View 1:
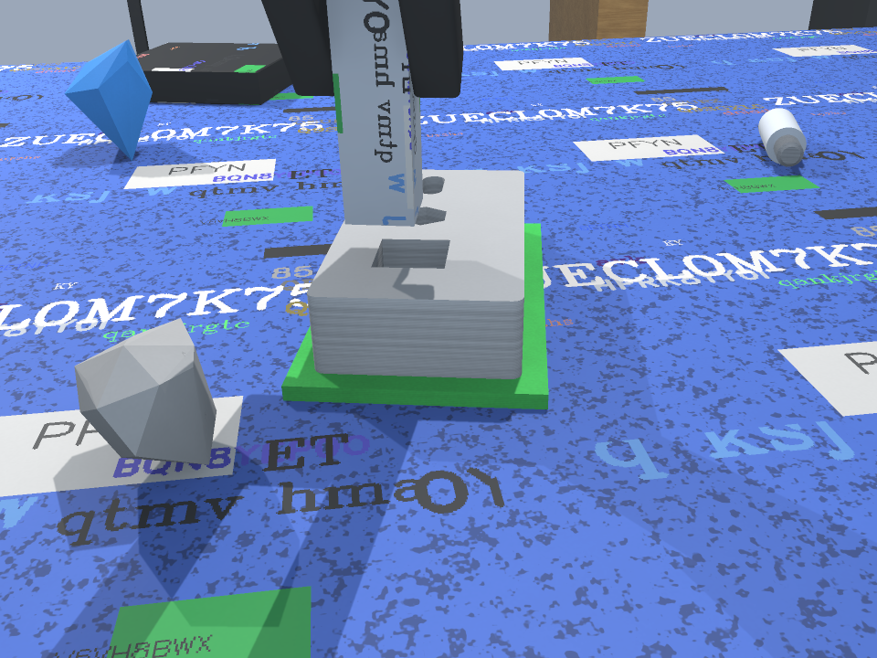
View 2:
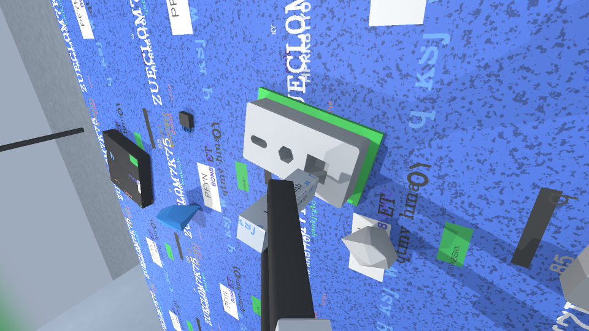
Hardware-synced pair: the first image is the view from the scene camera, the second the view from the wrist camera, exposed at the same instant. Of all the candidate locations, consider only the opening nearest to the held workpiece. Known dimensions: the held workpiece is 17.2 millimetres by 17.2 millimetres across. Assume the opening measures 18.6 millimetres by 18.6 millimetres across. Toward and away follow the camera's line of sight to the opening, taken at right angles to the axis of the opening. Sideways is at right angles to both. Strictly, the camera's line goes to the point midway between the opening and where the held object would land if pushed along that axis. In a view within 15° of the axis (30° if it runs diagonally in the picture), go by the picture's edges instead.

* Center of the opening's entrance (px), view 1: (412, 253)
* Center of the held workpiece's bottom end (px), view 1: (385, 211)
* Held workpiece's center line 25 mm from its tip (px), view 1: (379, 114)
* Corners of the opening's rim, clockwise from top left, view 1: (382, 239), (450, 240), (444, 268), (371, 267)
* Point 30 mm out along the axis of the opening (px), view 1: (407, 139)
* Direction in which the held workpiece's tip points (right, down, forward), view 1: [0.02, 0.85, 0.53]
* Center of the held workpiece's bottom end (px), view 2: (306, 182)
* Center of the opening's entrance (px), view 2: (315, 169)
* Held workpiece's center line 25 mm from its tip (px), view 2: (287, 199)
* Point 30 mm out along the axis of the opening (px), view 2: (293, 186)
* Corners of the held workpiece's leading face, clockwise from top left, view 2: (298, 168), (319, 178), (313, 197), (293, 187)
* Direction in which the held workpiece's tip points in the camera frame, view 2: [0.50, -0.38, 0.78]
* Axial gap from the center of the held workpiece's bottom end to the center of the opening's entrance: 11.5 mm
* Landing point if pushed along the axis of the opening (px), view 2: (314, 176)
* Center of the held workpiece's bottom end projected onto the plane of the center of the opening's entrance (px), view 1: (387, 252)
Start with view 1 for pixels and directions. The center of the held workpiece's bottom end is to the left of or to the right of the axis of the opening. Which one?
Left
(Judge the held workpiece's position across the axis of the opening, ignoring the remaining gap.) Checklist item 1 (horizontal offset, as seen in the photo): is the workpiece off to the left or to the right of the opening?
Left
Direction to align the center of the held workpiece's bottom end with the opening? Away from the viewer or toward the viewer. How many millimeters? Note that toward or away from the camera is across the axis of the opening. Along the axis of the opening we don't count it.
Toward, 0.9 mm
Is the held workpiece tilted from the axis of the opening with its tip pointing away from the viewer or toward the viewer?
Away
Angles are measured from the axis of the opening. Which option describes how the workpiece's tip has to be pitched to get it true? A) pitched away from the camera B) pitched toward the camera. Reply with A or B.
B
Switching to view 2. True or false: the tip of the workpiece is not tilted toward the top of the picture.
False
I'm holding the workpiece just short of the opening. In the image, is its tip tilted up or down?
Up
